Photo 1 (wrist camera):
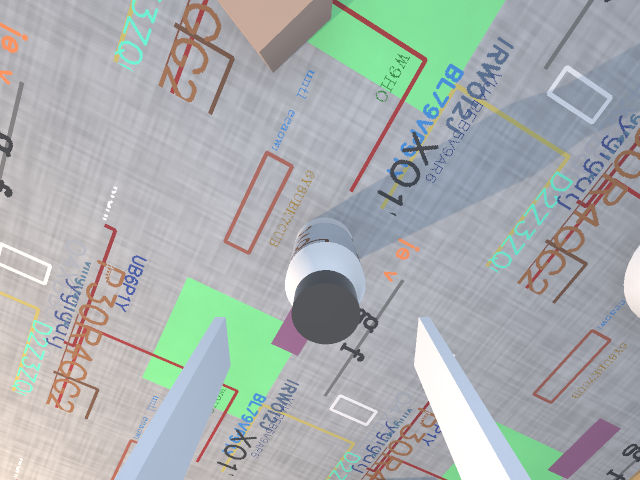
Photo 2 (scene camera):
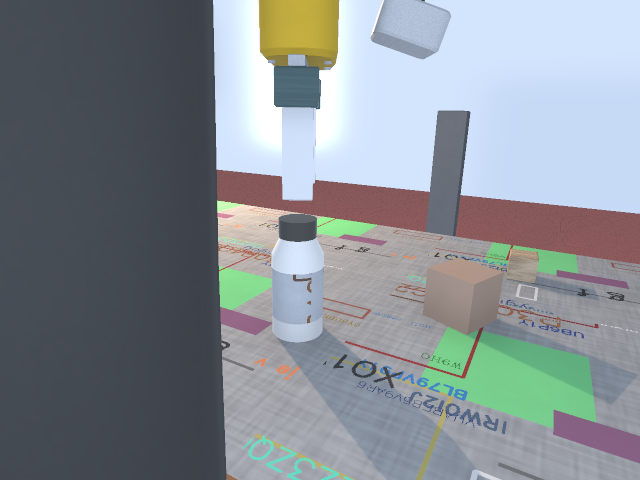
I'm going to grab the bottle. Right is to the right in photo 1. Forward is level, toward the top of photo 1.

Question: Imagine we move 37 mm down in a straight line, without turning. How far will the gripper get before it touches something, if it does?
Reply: All the way
